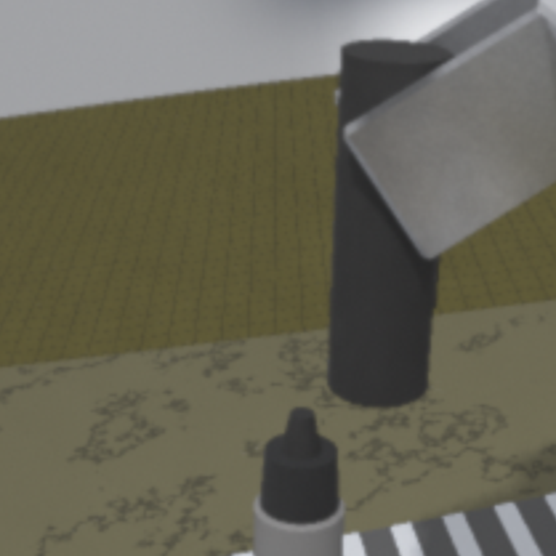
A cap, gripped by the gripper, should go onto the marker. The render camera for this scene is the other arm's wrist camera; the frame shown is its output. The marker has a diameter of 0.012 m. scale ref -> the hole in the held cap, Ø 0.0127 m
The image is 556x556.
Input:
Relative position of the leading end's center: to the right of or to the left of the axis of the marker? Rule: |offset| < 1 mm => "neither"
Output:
Right

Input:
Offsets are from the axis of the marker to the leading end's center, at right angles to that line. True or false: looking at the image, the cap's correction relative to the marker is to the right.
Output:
False

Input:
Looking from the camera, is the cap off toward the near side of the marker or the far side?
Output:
Far side

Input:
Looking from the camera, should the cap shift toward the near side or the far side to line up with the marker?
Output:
Near side

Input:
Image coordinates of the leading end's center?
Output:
[377, 385]

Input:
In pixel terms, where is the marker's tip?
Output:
[302, 412]

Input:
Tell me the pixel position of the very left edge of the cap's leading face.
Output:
[327, 383]

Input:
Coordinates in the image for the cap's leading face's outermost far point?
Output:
[377, 362]

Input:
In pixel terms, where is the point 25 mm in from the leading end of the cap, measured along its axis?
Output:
[386, 225]

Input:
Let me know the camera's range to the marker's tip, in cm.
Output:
18.5 cm

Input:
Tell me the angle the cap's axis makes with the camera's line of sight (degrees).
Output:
63°

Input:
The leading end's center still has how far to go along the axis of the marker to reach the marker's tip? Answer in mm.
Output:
2.3 mm

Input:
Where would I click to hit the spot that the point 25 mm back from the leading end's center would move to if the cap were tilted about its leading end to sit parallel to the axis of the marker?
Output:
[387, 225]

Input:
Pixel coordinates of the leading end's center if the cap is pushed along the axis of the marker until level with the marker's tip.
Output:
[376, 399]

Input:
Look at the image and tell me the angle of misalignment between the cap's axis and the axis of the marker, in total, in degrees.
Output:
1°
